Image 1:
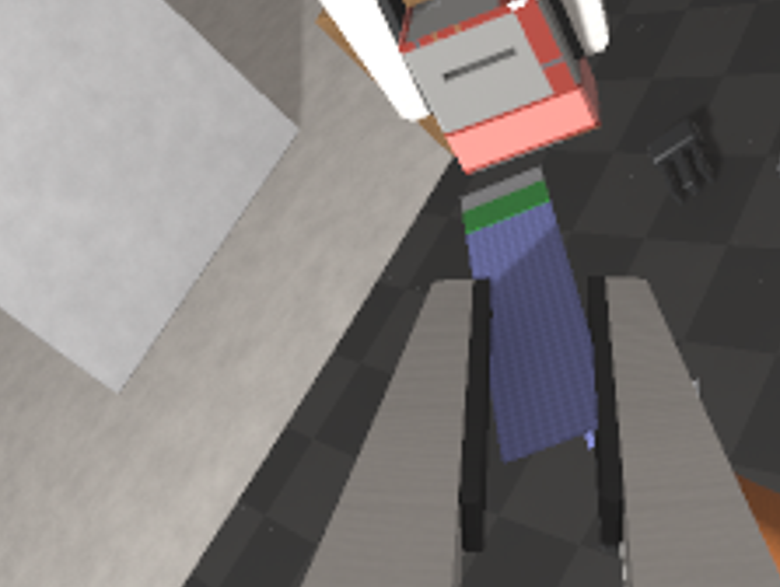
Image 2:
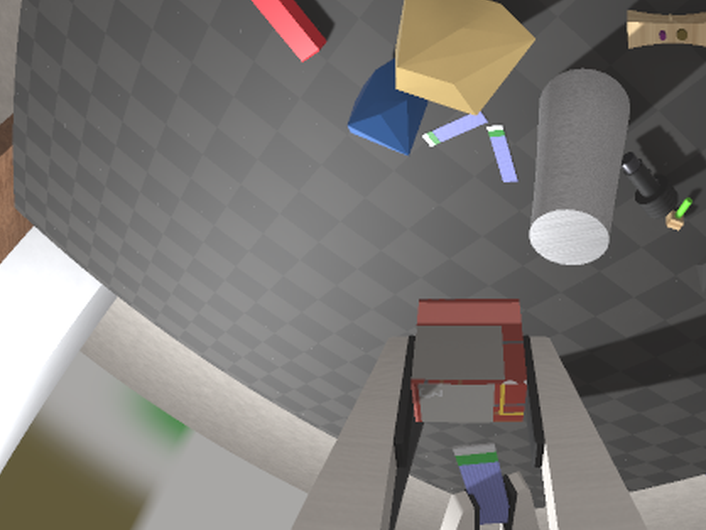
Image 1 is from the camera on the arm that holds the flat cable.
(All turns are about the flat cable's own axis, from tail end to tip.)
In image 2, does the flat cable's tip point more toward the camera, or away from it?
toward
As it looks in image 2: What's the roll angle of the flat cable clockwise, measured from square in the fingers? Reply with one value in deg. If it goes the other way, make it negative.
21
